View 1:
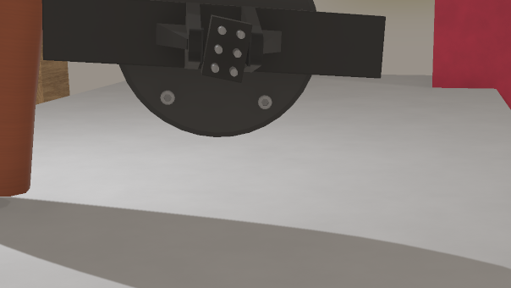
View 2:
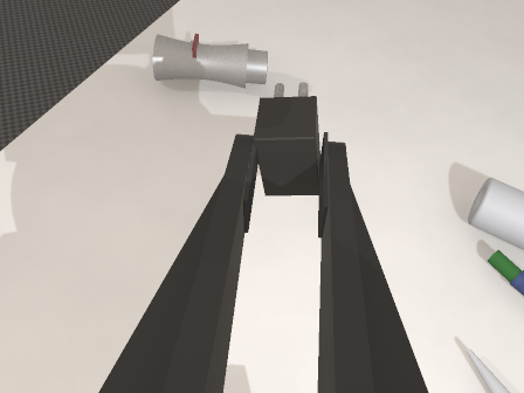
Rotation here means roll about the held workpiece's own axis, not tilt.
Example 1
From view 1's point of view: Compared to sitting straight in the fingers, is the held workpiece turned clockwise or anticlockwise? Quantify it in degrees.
9° clockwise
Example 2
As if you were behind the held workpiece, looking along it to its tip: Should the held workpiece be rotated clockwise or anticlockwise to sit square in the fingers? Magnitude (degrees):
9° clockwise
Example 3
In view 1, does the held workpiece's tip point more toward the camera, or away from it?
Toward
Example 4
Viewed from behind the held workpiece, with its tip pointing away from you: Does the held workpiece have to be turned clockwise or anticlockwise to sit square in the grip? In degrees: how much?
9° clockwise
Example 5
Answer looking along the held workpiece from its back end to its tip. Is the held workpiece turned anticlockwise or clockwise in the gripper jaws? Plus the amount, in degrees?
9° anticlockwise
